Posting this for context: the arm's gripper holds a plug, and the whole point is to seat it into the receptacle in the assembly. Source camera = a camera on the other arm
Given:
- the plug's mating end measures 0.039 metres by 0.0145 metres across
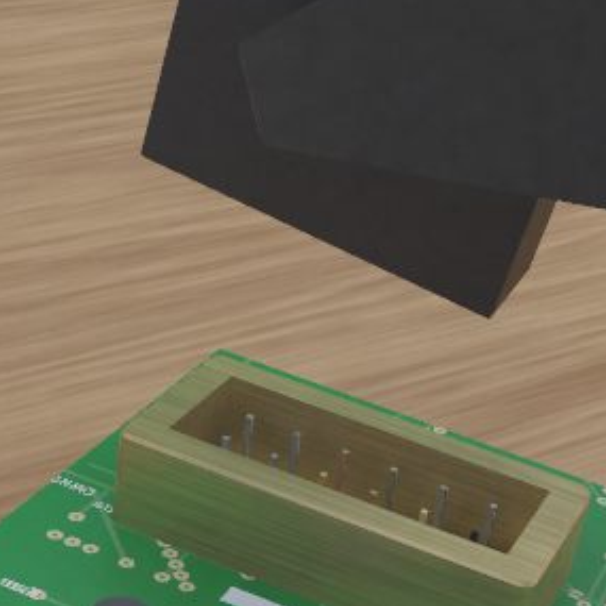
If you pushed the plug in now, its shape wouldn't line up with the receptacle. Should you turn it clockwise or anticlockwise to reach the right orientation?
Turn it clockwise.

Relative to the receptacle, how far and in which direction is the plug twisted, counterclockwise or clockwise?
It's twisted 3° counterclockwise.

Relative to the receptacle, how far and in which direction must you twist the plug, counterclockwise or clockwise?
Twist it 3° clockwise.

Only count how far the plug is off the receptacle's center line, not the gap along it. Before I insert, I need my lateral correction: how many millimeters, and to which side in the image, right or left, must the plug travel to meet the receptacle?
7.0 mm, right

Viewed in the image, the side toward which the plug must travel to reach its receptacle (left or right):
Right

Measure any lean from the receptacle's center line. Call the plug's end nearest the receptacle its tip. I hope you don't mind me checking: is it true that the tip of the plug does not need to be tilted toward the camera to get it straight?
No

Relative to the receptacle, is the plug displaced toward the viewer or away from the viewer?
Away from the viewer

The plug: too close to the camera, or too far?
Too far

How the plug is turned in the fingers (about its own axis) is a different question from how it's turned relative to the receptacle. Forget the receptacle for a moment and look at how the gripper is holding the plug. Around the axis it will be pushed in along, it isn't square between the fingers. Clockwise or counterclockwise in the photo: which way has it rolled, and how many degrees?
counterclockwise, 12 degrees

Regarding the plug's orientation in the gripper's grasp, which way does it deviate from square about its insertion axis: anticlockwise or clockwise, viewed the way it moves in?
Anticlockwise

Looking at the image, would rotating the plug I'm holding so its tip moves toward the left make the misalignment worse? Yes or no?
Yes

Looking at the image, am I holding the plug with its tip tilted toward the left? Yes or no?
Yes
